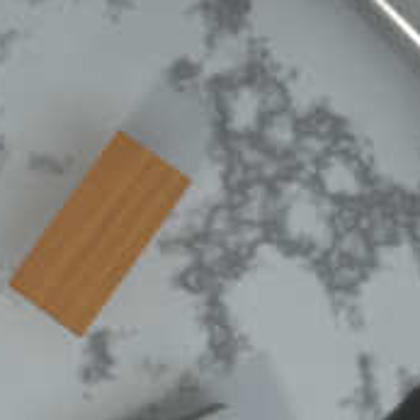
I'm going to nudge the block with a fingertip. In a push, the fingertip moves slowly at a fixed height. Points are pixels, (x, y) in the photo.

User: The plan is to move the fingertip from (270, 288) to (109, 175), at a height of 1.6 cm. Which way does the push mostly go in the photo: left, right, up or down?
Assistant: left

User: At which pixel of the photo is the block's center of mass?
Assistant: (98, 236)

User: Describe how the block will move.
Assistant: It slides, and turns counterclockwise by about 45° (seen from above).
